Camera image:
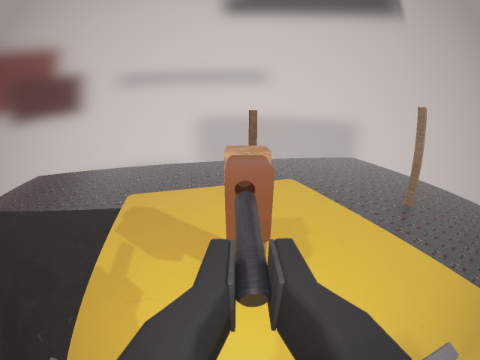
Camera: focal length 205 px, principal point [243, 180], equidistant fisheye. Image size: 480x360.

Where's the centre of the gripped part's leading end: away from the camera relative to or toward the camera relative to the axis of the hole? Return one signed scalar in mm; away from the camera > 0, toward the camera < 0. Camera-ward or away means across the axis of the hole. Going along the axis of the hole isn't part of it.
1.0
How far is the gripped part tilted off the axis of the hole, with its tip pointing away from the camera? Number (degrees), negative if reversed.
-11
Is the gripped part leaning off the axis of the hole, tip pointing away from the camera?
No
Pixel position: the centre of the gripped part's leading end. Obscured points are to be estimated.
[245, 199]
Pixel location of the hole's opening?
[244, 190]
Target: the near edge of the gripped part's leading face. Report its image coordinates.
[244, 192]
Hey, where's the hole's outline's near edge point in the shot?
[244, 180]
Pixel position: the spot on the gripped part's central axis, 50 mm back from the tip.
[251, 276]
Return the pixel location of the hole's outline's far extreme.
[245, 200]
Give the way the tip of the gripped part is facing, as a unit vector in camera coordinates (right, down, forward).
[-0.04, -0.46, 0.88]
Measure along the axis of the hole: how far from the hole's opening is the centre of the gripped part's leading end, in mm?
11.5 mm
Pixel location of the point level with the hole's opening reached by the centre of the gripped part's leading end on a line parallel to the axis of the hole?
[244, 192]
